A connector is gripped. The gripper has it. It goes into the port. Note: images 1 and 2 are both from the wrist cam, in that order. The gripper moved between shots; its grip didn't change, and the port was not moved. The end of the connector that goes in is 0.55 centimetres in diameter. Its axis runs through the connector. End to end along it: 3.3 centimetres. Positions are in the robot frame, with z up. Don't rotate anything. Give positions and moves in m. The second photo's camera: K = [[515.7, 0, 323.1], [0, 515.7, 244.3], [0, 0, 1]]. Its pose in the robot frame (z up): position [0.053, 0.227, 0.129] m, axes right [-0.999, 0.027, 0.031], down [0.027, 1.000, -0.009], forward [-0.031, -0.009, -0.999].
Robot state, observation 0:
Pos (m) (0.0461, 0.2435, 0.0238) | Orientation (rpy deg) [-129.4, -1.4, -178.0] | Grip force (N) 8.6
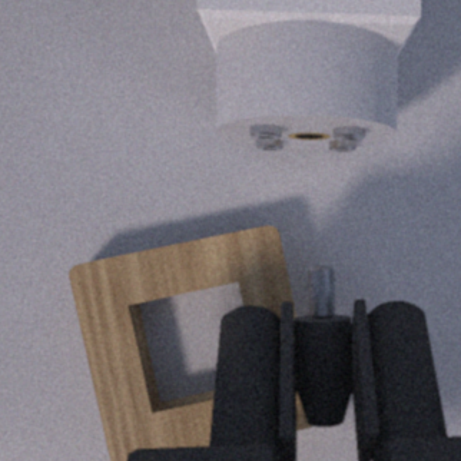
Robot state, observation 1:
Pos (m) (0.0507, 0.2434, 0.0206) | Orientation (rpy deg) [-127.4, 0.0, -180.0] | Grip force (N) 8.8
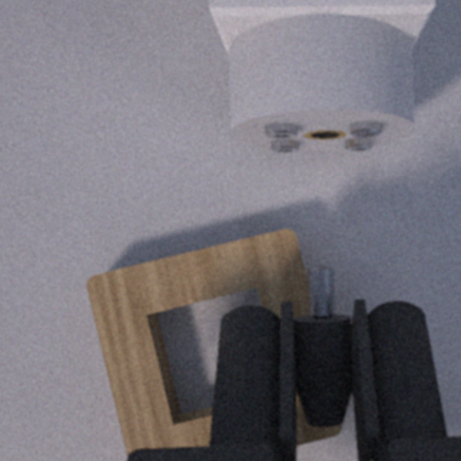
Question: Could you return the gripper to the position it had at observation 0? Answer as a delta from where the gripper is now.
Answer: (-0.0046, 0.0001, 0.0032)
